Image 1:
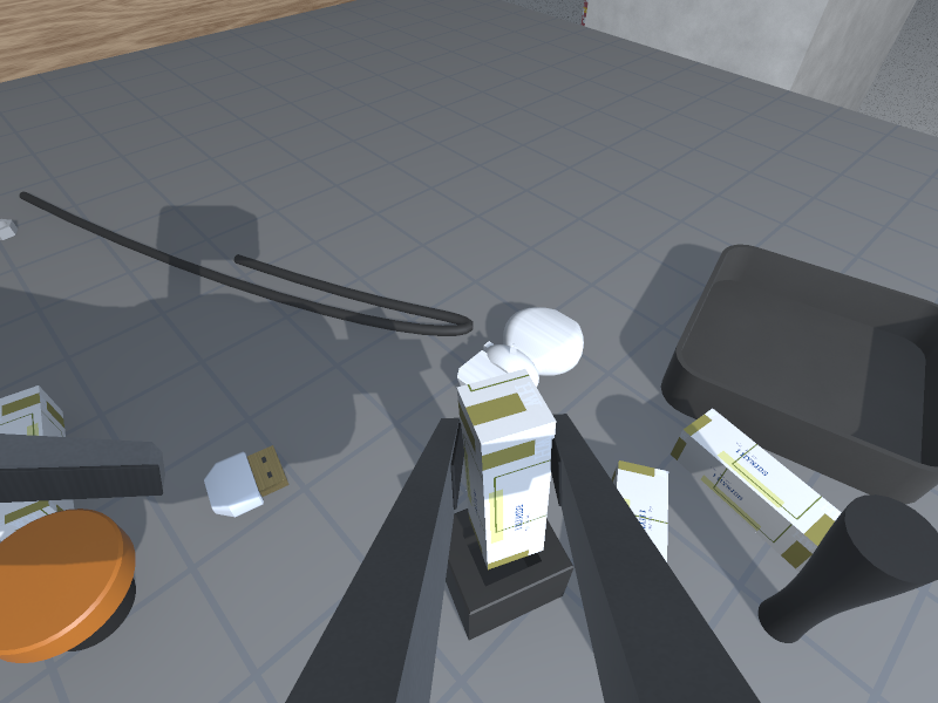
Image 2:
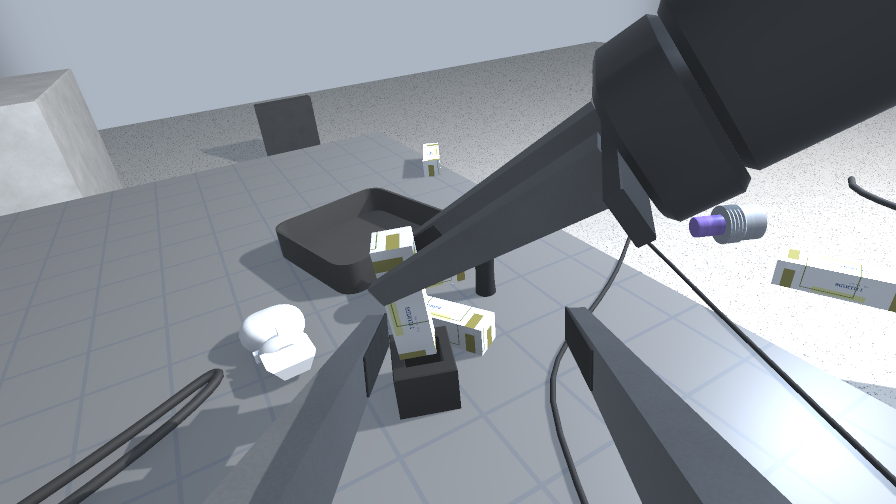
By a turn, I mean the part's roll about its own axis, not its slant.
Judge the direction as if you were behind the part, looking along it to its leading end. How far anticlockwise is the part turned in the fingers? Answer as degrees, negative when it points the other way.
19
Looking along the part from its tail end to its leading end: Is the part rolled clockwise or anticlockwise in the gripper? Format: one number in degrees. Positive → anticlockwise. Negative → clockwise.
19
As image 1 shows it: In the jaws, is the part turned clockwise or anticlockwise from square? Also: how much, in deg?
anticlockwise, 19°
